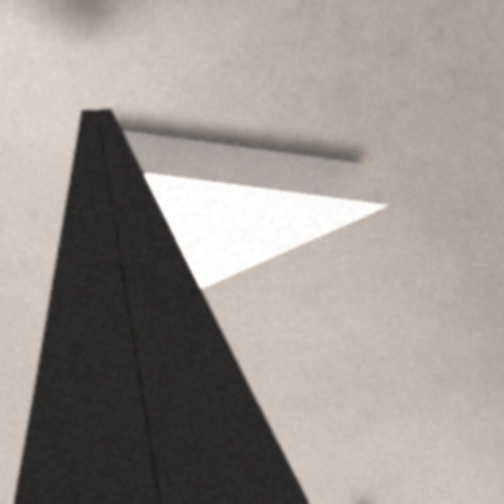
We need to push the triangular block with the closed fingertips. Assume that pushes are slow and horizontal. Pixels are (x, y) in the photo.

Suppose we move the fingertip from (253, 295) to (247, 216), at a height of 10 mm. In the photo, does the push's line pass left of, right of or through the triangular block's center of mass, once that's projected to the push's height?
Right of it

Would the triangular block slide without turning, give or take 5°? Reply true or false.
false
